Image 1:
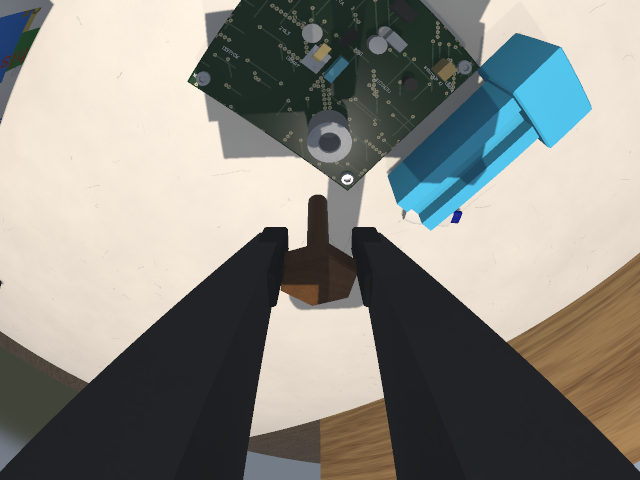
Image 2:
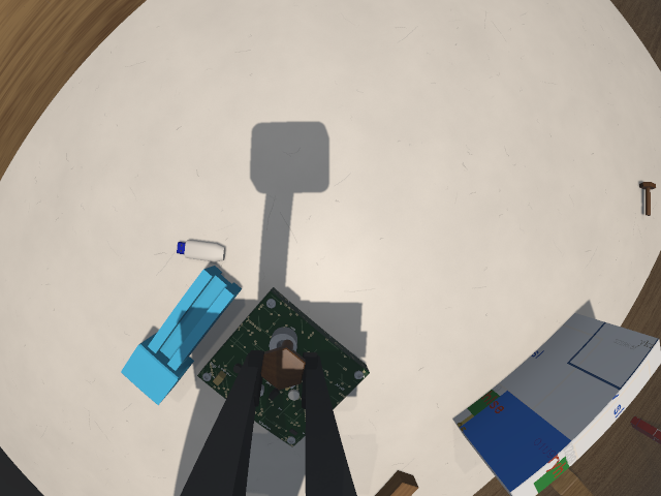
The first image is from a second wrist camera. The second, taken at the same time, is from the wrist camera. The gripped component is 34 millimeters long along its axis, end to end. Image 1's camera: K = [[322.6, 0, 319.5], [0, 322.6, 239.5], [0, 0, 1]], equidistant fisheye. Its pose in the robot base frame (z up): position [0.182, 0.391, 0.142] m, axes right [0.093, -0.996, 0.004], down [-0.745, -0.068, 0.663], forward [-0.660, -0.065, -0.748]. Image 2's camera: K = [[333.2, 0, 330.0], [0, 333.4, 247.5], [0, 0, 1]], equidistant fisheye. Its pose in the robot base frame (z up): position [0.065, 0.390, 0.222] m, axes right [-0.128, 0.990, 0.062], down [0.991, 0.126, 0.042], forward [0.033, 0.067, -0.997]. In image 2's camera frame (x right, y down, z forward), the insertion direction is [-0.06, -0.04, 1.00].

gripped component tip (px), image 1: (317, 202)
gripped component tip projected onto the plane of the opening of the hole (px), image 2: (290, 331)
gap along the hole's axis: 25 mm
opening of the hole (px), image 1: (329, 143)
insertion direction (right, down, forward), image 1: [0.00, -0.66, 0.75]
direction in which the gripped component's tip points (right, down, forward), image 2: [-0.06, -0.03, 1.00]
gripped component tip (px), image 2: (287, 345)
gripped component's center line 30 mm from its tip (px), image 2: (283, 366)
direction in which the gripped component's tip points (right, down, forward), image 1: [-0.01, -0.67, 0.74]
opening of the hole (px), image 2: (282, 346)
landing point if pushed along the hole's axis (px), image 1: (317, 165)
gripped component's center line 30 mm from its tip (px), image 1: (318, 271)
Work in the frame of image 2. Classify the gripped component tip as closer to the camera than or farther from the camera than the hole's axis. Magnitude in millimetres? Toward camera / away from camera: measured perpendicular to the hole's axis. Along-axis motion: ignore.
closer, 10 mm
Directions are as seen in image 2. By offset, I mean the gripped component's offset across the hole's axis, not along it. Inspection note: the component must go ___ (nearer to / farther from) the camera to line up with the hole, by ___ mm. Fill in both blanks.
Farther from, 10 mm
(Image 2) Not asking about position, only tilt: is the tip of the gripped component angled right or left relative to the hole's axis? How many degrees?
0 degrees
